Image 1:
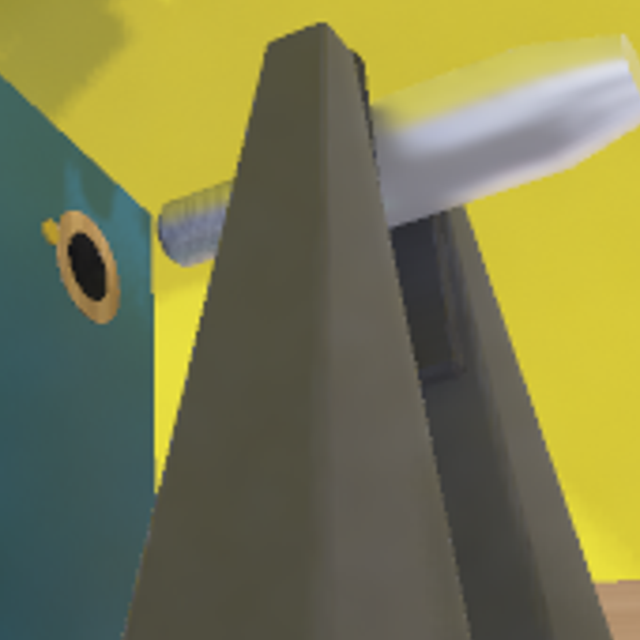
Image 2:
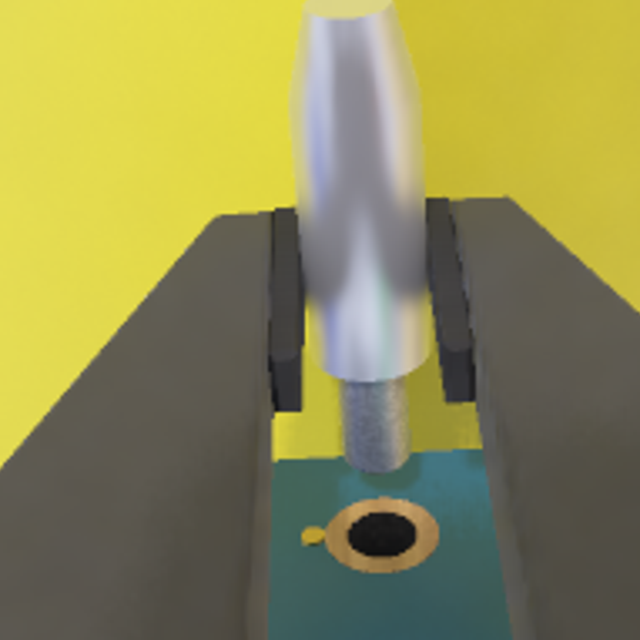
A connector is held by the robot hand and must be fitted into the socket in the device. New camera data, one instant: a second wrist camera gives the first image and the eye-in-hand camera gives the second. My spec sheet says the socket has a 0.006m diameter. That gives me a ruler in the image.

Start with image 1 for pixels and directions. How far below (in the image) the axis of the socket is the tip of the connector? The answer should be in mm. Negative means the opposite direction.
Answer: 0
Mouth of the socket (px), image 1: [87, 266]
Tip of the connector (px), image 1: [168, 238]
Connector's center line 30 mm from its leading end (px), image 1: [514, 117]
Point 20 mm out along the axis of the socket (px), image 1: [300, 190]
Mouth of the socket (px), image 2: [382, 534]
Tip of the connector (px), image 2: [377, 459]
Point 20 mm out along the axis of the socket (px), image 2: [367, 334]
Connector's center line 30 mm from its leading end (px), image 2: [355, 126]
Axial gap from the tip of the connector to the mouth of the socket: 8 mm
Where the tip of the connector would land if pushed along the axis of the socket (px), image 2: [382, 534]
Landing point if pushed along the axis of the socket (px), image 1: [88, 266]
